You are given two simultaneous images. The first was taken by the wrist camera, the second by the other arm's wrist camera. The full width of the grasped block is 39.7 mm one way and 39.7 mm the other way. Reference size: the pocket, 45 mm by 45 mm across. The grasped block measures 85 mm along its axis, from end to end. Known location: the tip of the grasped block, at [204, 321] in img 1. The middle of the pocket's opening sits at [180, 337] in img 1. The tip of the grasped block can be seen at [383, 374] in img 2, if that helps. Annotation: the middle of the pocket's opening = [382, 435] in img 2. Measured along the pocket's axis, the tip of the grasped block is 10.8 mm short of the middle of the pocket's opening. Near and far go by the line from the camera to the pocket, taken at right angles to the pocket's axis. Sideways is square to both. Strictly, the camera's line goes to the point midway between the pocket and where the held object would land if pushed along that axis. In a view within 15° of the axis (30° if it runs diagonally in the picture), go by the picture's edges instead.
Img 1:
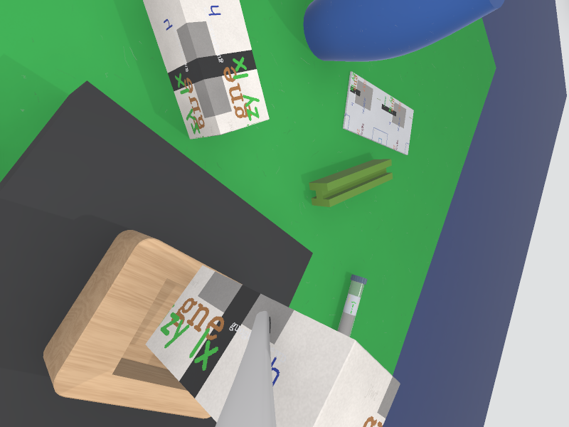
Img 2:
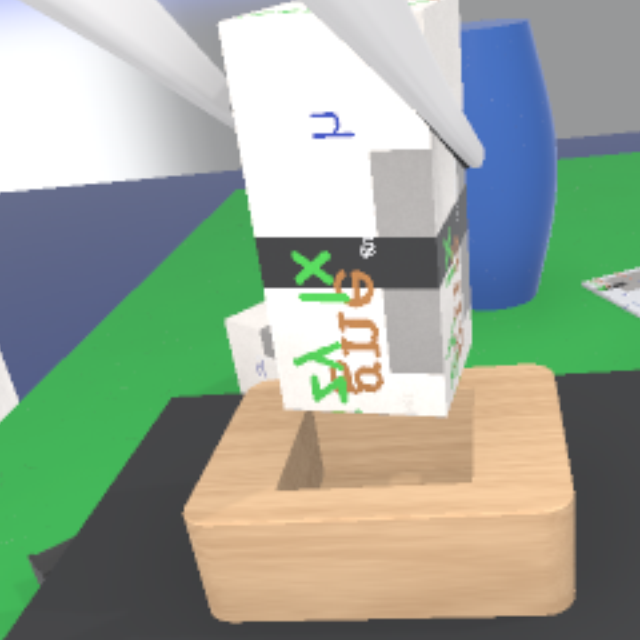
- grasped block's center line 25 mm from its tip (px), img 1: [234, 343]
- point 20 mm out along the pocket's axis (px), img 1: [200, 354]
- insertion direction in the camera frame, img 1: [-0.67, -0.10, 0.73]
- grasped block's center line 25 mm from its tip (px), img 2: [374, 282]
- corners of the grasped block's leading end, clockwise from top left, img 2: [332, 338], [472, 342], [446, 417], [284, 410]
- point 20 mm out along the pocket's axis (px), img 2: [372, 363]
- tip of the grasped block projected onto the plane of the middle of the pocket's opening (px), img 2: [388, 411]
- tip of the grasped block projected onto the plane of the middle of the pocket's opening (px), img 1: [194, 314]
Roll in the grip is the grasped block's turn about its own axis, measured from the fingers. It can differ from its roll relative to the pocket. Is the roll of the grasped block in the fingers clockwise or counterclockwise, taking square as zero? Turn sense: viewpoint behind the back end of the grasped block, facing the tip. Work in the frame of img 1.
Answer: counterclockwise
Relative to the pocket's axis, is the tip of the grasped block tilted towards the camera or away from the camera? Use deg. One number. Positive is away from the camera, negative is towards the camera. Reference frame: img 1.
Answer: -2
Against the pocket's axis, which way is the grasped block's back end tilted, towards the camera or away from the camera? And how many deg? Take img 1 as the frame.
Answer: 2 degrees away
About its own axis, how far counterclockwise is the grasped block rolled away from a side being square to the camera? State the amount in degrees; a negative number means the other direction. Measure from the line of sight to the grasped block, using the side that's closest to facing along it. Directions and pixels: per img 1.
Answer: 3
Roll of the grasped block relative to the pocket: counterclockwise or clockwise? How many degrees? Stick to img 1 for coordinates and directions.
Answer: 8 degrees clockwise
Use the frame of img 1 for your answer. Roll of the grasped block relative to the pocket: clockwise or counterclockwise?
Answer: clockwise
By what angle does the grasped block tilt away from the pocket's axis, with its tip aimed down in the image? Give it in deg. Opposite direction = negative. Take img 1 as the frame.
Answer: -1
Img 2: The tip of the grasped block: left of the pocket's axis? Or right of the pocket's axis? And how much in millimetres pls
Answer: 2 mm right
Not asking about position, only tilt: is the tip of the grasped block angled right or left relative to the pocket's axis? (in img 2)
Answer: left
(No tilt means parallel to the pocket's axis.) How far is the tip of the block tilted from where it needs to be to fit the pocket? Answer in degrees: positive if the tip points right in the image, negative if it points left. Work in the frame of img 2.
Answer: -2°
